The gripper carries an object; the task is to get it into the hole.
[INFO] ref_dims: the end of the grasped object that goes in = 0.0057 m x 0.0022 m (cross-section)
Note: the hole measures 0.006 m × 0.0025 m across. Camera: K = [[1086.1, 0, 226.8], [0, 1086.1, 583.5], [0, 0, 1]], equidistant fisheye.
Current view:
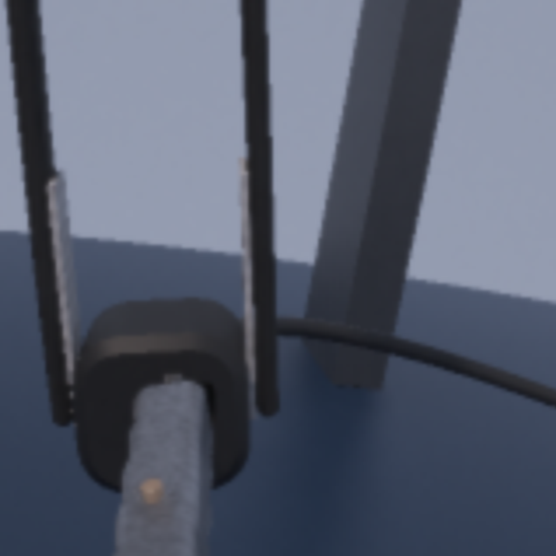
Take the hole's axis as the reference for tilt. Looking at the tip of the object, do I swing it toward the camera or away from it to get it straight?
Away
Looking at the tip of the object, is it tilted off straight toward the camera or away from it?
Toward
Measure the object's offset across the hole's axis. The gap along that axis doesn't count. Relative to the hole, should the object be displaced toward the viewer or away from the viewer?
Away from the viewer
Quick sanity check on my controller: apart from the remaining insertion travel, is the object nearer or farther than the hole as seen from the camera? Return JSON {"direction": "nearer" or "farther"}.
{"direction": "nearer"}
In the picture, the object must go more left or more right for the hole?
More right
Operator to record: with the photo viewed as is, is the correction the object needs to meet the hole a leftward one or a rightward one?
Rightward
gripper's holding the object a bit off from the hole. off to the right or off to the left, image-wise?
to the left
